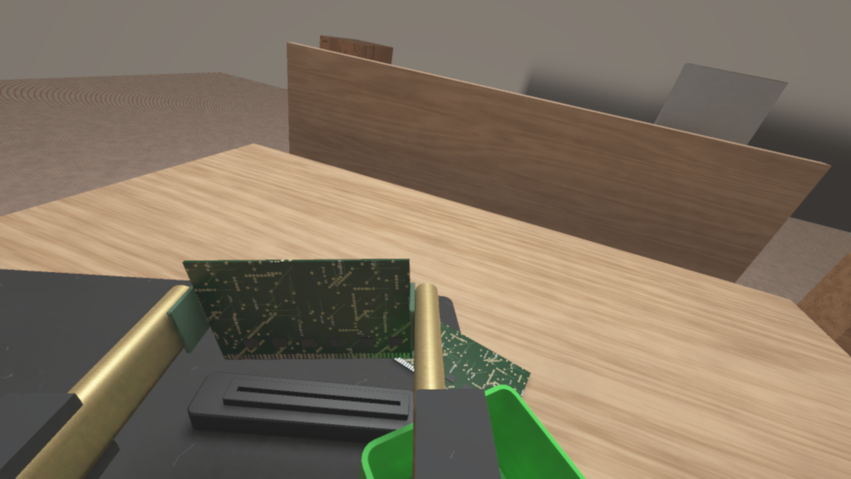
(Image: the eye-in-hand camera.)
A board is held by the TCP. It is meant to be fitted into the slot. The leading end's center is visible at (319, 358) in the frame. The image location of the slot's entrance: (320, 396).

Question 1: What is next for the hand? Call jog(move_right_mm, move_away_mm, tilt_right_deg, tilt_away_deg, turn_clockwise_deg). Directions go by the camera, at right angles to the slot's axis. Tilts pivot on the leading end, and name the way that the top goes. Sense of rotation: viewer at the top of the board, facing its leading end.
jog(1.6, 8.9, 10, -3, -1)
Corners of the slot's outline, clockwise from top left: (240, 386), (398, 401), (398, 405), (237, 391)
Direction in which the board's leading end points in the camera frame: [0.00, 0.86, 0.50]
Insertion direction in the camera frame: [-0.18, 0.84, 0.51]
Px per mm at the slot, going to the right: 1.7
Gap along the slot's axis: 45.6 mm
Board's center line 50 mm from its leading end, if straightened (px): (321, 281)
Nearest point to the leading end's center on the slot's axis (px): (322, 344)
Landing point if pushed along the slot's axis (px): (317, 410)
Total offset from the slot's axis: 9.0 mm
